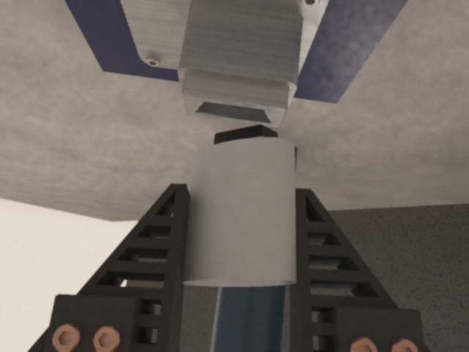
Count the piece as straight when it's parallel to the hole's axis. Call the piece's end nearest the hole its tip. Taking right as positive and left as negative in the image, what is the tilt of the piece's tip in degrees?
-4°

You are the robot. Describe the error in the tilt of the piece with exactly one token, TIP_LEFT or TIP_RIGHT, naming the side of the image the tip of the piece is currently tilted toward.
TIP_LEFT

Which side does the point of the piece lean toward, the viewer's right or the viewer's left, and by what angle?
The viewer's left, 4°

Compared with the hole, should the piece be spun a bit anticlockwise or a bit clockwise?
clockwise

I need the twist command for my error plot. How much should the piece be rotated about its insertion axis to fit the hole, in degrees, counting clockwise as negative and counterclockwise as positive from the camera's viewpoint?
-29°

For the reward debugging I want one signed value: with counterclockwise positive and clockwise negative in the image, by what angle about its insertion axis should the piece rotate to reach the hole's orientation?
-29°

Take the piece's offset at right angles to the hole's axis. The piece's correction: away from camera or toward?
Away from the camera.

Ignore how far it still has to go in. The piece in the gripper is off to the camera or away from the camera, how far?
To the camera, 1.1 mm.

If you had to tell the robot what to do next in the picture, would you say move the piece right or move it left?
I'd say move it left.

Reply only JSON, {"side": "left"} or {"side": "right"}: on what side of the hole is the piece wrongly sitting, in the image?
{"side": "right"}

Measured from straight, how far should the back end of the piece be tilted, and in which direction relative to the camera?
7°, away from the camera

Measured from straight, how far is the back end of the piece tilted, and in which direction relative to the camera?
7°, toward the camera
